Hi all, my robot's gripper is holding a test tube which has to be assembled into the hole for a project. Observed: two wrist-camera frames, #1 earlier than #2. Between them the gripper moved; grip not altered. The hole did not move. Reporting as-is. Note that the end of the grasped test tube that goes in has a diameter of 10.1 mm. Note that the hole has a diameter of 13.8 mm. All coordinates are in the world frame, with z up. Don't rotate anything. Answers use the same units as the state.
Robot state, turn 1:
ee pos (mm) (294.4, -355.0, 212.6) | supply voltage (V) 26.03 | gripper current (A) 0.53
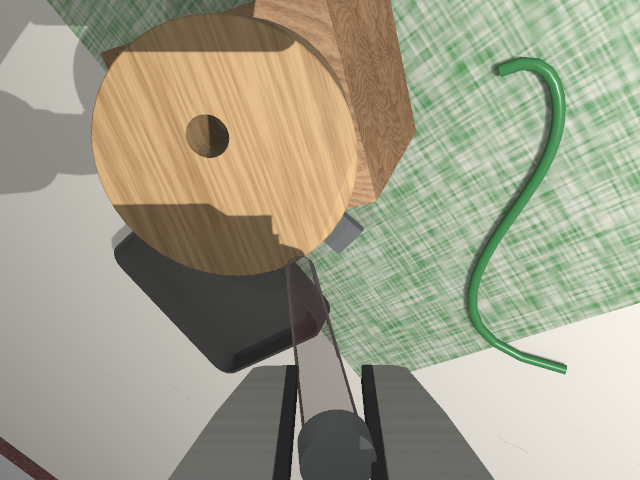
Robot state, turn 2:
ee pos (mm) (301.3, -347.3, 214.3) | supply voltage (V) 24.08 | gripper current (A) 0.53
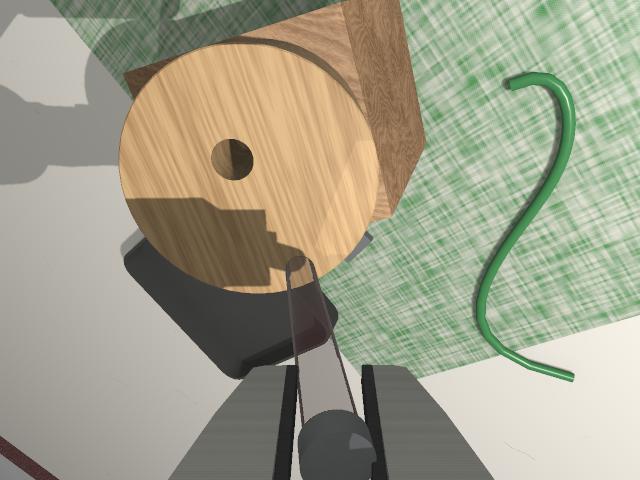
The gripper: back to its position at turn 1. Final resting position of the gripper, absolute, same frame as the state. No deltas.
(294.4, -355.0, 212.6)
